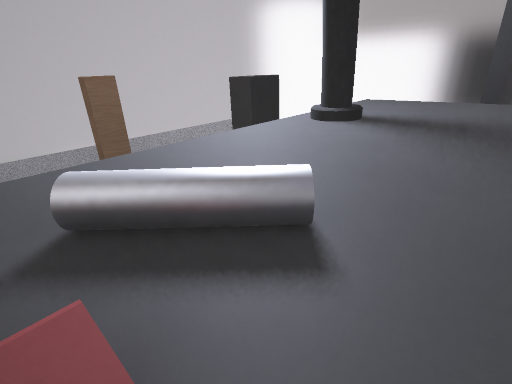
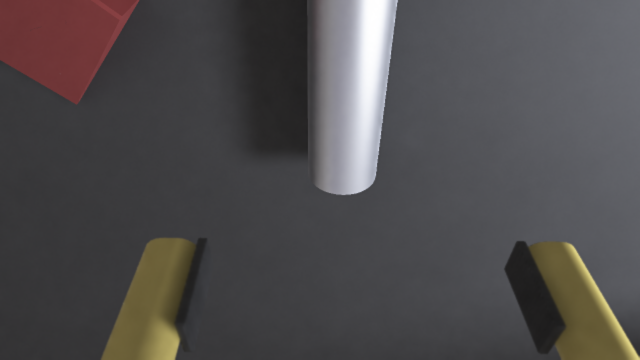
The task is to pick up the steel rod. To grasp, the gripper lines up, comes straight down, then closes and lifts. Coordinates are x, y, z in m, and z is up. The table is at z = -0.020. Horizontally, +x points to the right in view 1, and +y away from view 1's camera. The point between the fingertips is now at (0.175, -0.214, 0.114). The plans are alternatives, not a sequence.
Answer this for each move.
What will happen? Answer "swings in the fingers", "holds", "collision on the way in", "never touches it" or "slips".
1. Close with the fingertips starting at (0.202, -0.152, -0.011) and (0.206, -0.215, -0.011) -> collision on the way in
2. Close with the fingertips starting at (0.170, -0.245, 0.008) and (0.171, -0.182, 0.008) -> slips
